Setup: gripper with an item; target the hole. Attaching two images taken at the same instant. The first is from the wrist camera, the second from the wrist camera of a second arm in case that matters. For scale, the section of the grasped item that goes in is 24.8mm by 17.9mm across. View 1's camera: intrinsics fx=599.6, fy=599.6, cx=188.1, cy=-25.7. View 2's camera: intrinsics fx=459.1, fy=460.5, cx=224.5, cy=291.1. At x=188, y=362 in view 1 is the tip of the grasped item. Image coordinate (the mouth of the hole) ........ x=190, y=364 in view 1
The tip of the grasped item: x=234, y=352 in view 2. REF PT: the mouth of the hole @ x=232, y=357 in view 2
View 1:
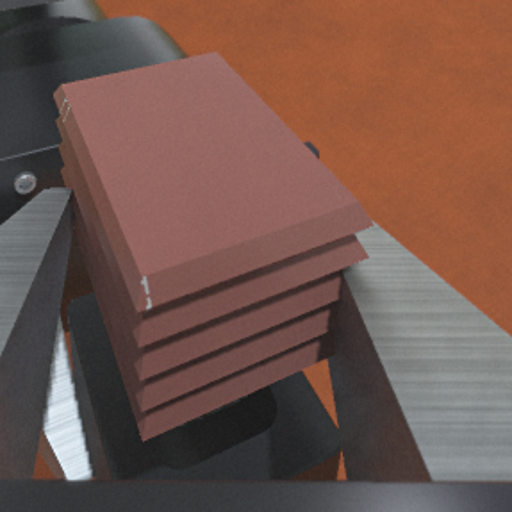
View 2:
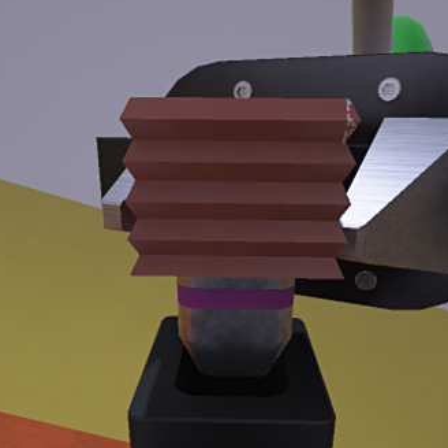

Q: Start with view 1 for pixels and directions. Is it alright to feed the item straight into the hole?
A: Yes. It's lined up and straight, so push it straight in.
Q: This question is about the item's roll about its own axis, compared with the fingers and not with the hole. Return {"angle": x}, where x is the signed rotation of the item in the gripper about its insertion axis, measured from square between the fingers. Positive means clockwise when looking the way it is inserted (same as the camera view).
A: {"angle": -23}
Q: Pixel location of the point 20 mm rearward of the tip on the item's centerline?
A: x=188, y=265
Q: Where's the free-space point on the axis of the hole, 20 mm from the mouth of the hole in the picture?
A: x=190, y=268
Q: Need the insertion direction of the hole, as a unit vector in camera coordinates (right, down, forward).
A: [0.00, 0.93, 0.37]
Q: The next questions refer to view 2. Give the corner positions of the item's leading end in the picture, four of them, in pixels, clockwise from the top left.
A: x=204, y=332, x=264, y=333, x=270, y=376, x=198, y=375
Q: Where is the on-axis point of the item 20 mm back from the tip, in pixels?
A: x=236, y=246
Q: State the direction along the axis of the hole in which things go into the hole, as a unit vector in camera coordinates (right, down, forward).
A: [-0.01, 0.94, 0.35]
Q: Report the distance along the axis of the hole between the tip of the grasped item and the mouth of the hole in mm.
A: 0.9 mm
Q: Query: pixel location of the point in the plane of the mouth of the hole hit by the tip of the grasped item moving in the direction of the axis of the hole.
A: x=234, y=356
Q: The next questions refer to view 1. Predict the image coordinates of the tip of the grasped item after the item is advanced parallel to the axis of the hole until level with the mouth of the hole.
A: x=188, y=366
